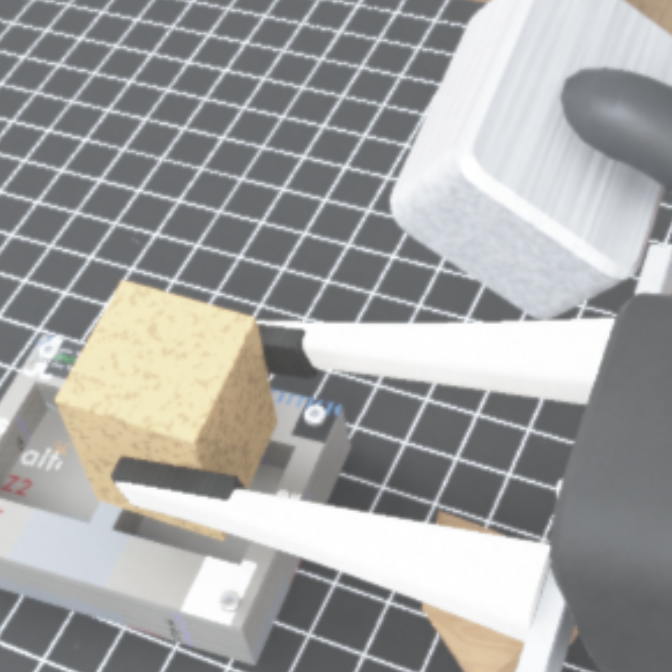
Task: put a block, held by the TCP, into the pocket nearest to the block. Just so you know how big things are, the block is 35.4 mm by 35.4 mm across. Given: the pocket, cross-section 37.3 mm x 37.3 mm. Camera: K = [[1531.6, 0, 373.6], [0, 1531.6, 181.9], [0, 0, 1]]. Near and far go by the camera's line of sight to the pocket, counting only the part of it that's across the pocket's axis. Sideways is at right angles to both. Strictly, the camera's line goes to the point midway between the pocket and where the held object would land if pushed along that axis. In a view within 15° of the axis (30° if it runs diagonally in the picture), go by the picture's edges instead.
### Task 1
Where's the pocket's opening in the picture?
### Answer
(205, 487)

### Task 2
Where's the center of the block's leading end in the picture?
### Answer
(189, 461)

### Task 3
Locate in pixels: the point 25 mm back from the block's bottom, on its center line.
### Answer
(173, 412)

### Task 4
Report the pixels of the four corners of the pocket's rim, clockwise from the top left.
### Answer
(172, 415), (296, 446), (240, 566), (111, 529)

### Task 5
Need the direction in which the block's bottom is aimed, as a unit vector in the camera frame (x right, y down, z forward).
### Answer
[0.06, 0.62, 0.78]

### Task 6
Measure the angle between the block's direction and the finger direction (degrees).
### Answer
74.5

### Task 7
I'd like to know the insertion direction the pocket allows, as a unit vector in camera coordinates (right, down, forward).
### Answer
[0.12, 0.69, 0.71]

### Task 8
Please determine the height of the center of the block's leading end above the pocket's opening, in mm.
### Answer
11.4

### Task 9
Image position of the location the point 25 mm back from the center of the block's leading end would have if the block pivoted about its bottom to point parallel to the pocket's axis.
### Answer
(168, 404)

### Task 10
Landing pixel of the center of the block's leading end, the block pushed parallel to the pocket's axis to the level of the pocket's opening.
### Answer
(197, 485)

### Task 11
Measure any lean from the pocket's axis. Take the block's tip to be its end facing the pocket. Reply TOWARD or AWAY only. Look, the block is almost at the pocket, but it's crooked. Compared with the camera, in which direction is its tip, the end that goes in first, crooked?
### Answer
AWAY

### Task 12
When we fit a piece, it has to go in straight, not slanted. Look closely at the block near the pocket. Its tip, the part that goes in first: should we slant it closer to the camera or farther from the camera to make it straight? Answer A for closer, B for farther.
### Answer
A

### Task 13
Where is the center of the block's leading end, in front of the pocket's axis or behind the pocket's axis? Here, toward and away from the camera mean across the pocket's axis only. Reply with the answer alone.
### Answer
behind
